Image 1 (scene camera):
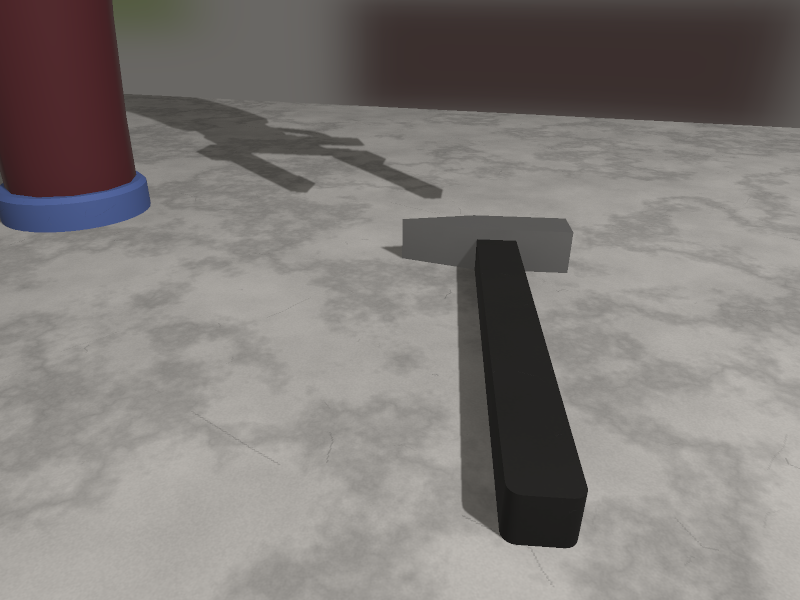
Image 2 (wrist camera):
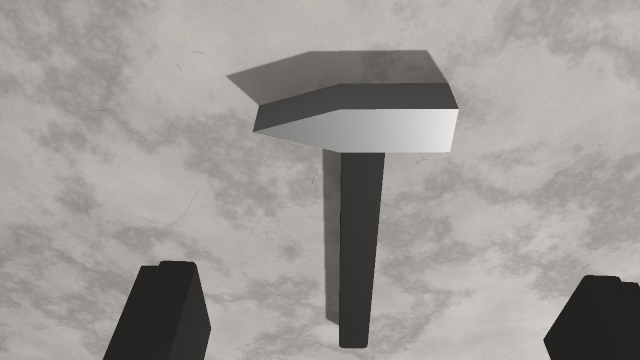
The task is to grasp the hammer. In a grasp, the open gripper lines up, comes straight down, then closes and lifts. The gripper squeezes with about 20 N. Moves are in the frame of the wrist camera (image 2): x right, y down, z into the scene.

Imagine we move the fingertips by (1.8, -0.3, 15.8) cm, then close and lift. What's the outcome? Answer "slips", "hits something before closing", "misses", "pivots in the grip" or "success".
success
